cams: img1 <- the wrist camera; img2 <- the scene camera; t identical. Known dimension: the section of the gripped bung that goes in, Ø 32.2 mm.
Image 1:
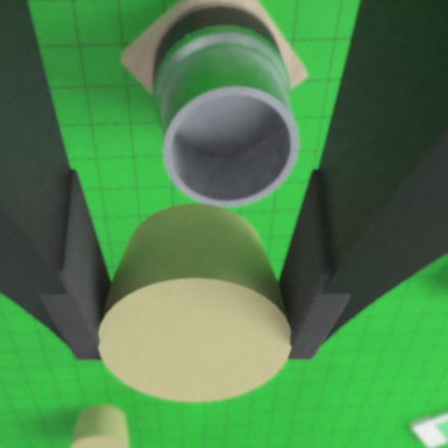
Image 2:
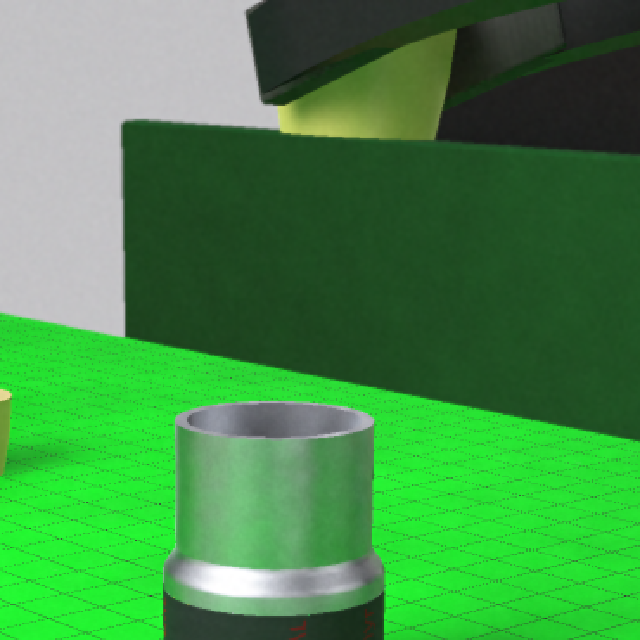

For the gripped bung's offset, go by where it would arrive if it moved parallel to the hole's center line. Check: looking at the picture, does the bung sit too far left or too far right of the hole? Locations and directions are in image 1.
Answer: Too far left
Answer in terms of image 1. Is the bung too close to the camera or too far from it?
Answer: Too close
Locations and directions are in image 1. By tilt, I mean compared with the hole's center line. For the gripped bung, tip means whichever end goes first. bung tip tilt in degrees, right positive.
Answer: 3
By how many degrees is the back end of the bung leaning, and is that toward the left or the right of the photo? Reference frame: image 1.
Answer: 3°, toward the left.
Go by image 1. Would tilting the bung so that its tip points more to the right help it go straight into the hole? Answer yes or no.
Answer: no
